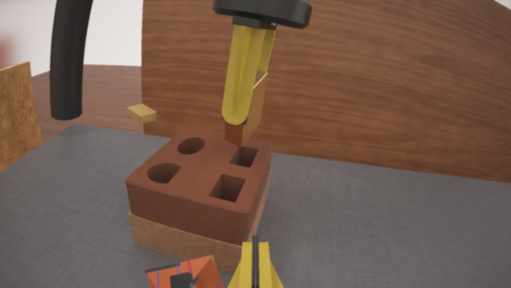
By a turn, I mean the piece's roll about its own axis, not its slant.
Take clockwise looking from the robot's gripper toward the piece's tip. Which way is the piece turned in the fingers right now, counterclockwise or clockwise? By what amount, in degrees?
12° clockwise
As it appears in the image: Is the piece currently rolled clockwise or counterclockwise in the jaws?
clockwise
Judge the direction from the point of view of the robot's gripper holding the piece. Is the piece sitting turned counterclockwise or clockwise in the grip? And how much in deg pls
12° clockwise
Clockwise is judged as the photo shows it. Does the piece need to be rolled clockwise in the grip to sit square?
no
